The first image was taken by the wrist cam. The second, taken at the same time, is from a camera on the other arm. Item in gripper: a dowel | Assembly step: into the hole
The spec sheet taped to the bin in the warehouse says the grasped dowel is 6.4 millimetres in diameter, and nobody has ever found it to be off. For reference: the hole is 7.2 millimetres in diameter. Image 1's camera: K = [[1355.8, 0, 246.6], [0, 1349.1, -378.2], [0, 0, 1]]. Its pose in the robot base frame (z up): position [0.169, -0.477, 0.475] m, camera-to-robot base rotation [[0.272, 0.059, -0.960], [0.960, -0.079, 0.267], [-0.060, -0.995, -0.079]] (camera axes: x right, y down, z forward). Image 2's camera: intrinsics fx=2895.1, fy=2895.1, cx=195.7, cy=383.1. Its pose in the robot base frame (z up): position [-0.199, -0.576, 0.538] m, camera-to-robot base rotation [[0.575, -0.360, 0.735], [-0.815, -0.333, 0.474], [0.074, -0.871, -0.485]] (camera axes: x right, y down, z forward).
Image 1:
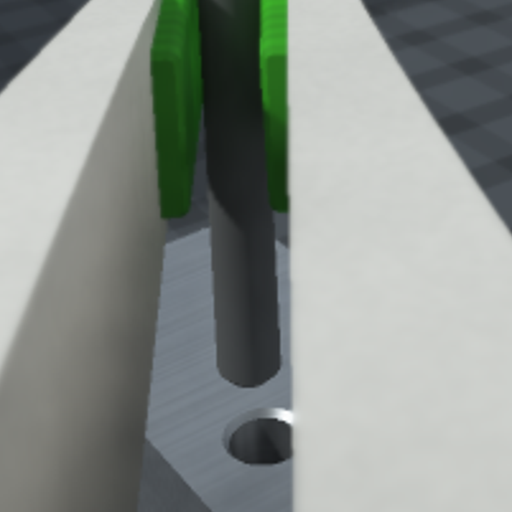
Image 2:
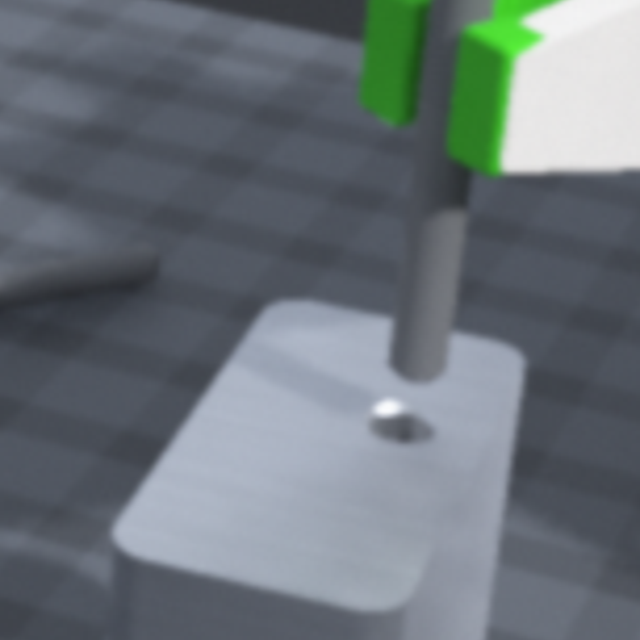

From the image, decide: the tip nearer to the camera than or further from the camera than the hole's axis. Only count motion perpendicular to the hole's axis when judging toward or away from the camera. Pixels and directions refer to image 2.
Nearer
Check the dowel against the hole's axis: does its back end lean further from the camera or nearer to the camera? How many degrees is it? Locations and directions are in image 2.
1° further
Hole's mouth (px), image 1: (264, 435)
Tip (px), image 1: (249, 373)
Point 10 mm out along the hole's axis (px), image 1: (258, 340)
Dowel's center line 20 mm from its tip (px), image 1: (239, 181)
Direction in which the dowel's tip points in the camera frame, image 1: [0.05, 0.99, 0.09]
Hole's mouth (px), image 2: (401, 423)
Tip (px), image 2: (416, 373)
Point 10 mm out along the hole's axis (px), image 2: (411, 342)
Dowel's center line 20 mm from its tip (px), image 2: (437, 204)
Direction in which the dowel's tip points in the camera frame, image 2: [-0.08, 0.88, 0.47]
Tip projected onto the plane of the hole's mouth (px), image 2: (409, 427)
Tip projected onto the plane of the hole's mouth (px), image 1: (253, 437)
